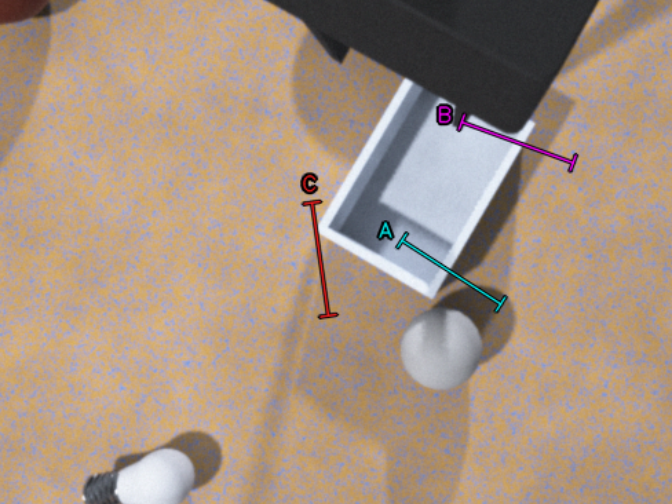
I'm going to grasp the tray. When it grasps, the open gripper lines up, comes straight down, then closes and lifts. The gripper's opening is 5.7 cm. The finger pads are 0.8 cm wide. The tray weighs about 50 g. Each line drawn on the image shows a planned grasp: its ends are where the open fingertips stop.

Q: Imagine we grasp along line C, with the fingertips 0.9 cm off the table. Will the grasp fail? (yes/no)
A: yes
